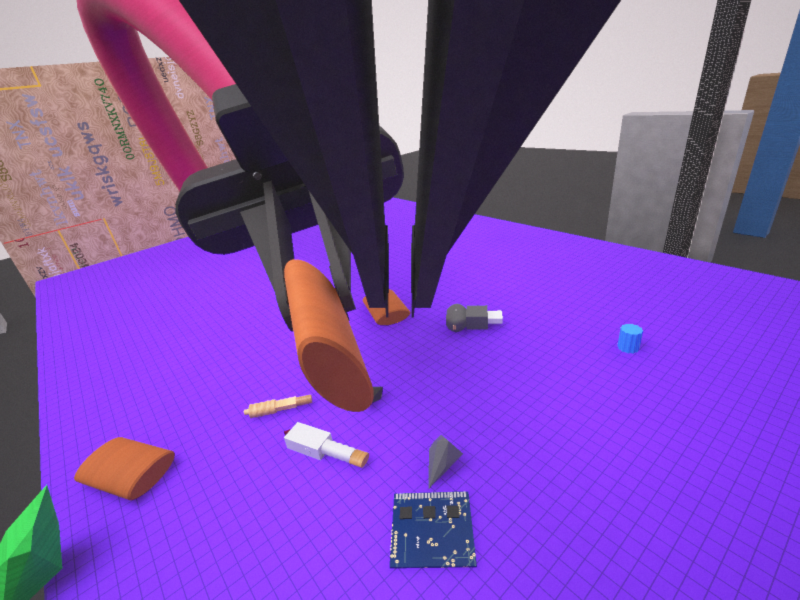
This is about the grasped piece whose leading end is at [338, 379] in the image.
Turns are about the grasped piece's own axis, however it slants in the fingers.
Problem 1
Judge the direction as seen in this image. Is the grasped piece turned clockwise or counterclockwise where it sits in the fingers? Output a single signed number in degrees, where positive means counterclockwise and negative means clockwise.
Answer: +11.8
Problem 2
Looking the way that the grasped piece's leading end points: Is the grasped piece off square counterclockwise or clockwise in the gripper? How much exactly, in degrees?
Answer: clockwise, 11.8 deg
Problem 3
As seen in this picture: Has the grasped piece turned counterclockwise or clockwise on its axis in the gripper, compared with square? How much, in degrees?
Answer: counterclockwise, 11.8 deg
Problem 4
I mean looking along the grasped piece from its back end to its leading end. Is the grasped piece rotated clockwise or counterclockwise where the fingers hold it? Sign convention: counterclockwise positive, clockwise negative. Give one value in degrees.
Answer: -11.8
